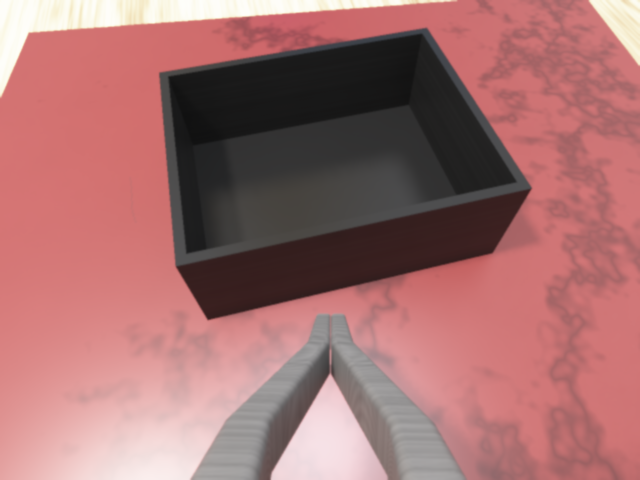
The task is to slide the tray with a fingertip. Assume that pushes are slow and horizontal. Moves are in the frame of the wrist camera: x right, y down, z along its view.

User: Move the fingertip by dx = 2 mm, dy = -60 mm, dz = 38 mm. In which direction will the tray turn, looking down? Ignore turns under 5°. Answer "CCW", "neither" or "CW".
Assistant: neither

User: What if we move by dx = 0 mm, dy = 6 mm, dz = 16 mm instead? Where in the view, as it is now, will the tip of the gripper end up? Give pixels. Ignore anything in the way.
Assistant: [329, 338]

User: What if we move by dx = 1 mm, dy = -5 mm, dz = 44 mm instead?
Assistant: [331, 298]

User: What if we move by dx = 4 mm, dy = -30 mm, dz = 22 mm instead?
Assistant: [340, 239]

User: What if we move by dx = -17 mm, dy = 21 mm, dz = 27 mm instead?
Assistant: [286, 369]

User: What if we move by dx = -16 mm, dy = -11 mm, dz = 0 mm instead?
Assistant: [283, 298]

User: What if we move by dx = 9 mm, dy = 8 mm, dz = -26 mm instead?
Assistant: [365, 380]

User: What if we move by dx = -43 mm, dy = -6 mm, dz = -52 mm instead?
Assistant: [135, 353]
